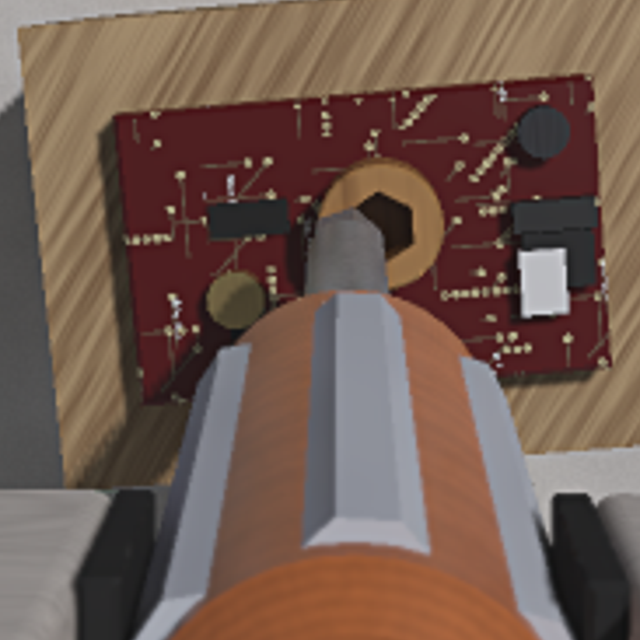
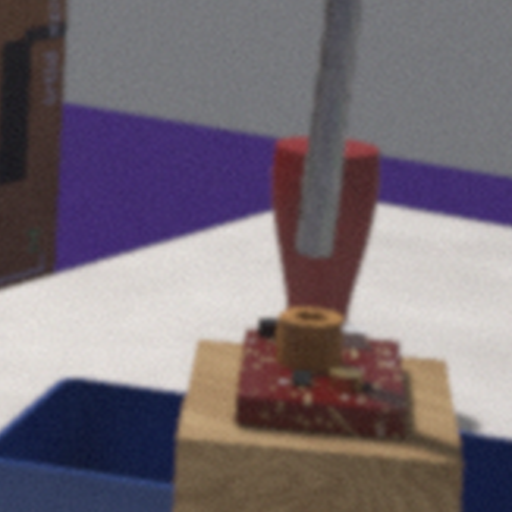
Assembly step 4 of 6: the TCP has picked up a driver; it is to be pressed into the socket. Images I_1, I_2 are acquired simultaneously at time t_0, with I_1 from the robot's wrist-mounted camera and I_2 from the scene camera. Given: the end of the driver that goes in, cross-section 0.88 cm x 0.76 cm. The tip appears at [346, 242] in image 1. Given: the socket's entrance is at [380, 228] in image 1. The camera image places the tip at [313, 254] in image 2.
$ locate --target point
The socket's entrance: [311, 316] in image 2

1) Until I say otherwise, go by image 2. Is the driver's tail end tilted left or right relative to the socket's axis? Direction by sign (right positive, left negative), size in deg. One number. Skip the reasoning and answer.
3

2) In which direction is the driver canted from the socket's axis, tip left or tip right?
Left

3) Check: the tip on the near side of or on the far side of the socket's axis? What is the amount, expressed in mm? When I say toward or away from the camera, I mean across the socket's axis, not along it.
4.2 mm to the near side

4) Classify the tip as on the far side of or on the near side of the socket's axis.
Near side

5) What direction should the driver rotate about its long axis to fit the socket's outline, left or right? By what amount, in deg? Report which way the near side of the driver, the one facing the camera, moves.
16° right
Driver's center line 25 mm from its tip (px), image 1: [346, 284]
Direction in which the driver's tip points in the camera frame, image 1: [0.01, -0.21, 0.98]
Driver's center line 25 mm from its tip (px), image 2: [325, 151]
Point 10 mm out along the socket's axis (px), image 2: [313, 275]
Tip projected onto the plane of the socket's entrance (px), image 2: [309, 320]
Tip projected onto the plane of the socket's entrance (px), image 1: [346, 227]
